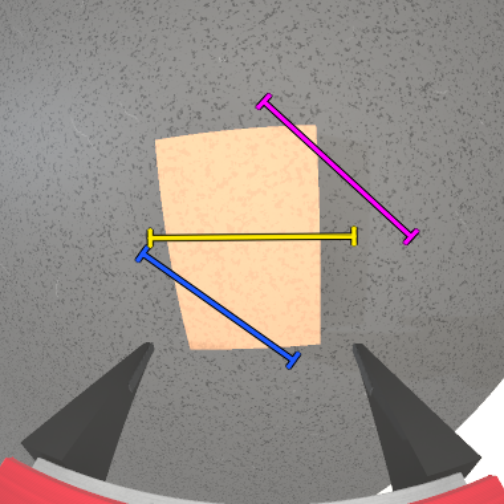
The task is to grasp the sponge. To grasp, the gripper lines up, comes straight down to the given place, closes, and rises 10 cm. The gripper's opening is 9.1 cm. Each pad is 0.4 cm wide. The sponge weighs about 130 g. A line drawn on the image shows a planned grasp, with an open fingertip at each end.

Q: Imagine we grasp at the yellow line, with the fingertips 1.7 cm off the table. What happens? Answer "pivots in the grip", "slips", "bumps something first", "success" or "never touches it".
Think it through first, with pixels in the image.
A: Open fingertips: (150, 238) and (354, 236)
Way in: clear.
The fingers overlap it by 0.9 cm from their tips.
Width at the pads: 6.1 cm
Once gripped, the pads press on it head-on.
Weight: about 130 g
Center of mass: (245, 242), 0.4 cm horizontally from the middle of where it's gripped
The pads can hold that.
Answer: success
